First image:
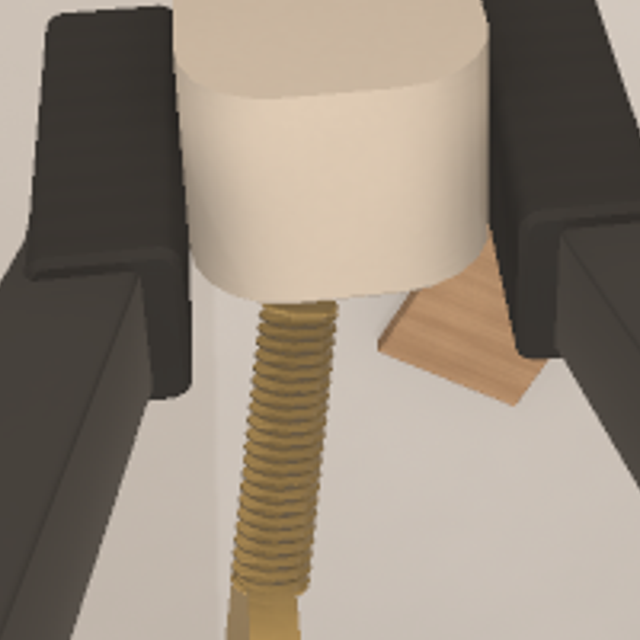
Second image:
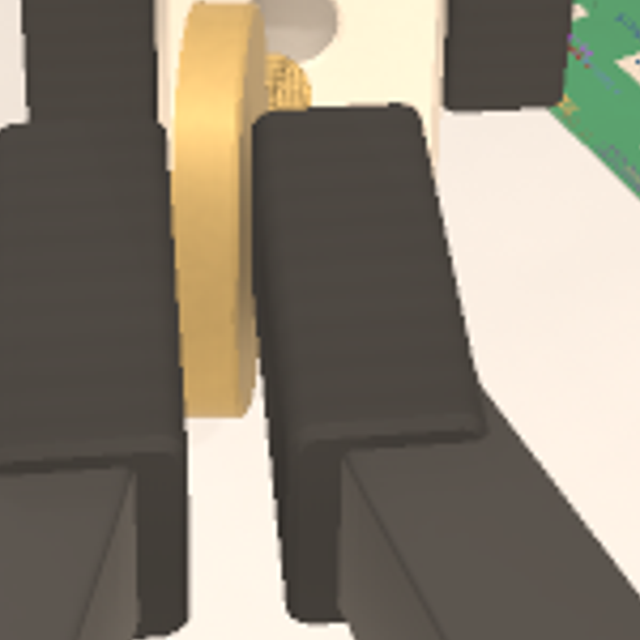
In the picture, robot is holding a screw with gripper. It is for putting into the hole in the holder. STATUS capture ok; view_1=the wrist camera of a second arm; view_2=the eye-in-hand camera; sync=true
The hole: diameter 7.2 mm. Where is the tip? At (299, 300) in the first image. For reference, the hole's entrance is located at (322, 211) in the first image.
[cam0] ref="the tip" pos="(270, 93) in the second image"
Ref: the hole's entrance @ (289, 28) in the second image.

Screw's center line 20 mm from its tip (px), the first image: (270, 576)
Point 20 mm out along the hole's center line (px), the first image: (333, 425)
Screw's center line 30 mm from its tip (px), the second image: (218, 215)
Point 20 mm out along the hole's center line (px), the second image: (316, 207)
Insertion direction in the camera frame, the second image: [-0.14, -0.48, 0.86]
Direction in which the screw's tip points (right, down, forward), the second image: [0.03, -0.09, 1.00]
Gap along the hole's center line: 7.7 mm
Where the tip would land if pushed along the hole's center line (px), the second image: (261, 27)
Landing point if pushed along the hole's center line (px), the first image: (294, 215)
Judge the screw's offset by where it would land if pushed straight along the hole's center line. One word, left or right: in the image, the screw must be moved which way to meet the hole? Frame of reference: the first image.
right
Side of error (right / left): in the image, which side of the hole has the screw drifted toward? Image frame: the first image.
Left
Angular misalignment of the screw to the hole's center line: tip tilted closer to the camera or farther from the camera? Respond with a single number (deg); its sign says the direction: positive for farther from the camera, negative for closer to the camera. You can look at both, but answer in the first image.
+24
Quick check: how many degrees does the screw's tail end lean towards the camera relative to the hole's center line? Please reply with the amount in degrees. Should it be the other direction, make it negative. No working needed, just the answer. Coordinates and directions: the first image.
+24
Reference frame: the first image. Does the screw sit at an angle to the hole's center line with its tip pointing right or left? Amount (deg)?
Right, 9°
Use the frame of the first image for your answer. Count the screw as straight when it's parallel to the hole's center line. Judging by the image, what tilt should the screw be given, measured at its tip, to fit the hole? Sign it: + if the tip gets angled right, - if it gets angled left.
-9°
